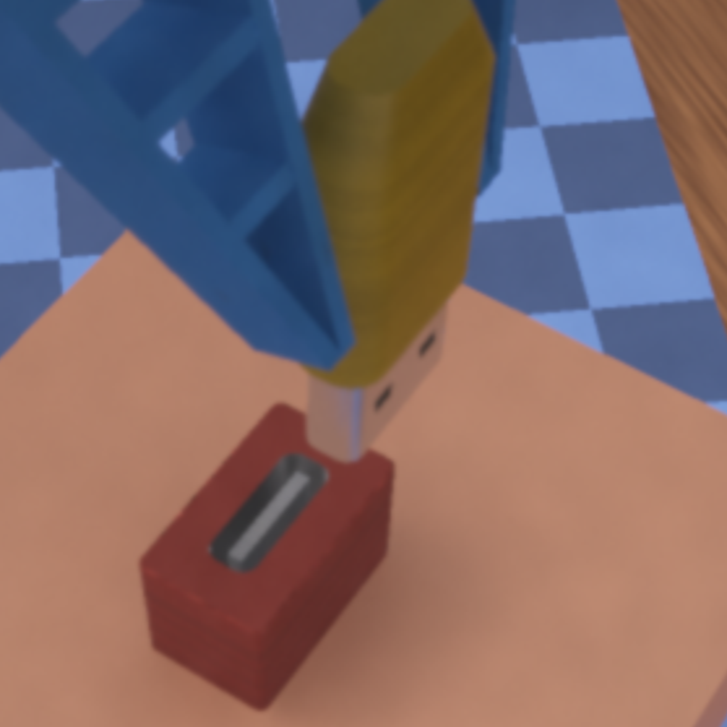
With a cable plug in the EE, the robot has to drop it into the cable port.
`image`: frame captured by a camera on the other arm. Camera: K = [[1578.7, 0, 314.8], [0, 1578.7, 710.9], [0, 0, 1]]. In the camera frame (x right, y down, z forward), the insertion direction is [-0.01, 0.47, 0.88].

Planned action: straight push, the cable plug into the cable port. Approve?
No. Move the cable plug 11 mm left and 7 mm to the far side. Then slide it straight in.
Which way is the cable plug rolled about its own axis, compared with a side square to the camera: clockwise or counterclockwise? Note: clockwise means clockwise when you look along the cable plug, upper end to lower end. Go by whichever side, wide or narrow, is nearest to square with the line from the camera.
clockwise
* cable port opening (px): [269, 511]
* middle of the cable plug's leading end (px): [375, 395]
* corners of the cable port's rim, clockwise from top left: [290, 447], [334, 471], [247, 578], [201, 552]
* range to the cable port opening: 18.4 cm
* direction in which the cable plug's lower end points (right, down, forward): [-0.01, 0.47, 0.88]
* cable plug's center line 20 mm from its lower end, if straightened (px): [385, 243]
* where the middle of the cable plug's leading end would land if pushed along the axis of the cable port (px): [363, 562]
